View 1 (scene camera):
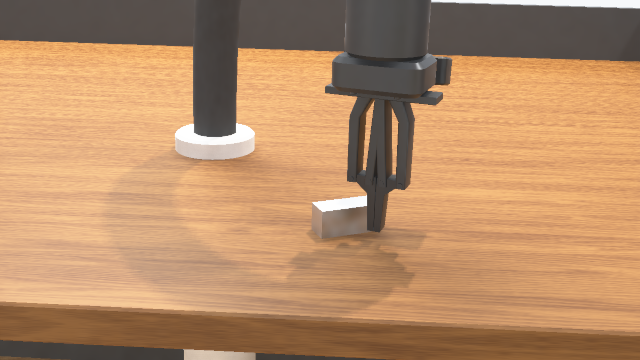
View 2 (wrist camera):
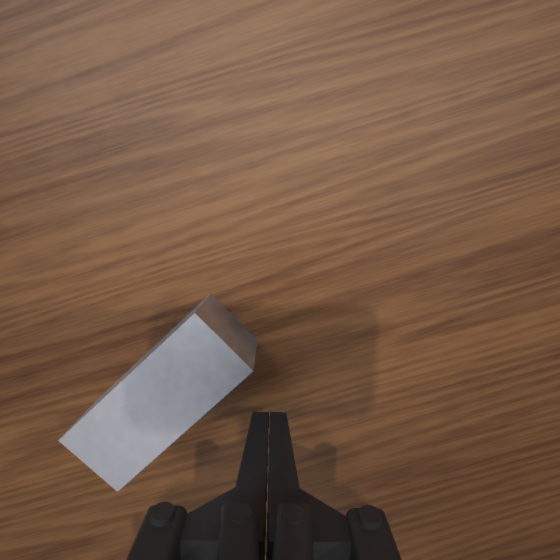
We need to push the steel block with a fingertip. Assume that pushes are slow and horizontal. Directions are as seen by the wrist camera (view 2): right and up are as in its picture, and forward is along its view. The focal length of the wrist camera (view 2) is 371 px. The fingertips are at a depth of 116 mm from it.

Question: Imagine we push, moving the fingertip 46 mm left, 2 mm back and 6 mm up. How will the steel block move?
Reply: It slides, and turns clockwise by about 35° (seen from above).
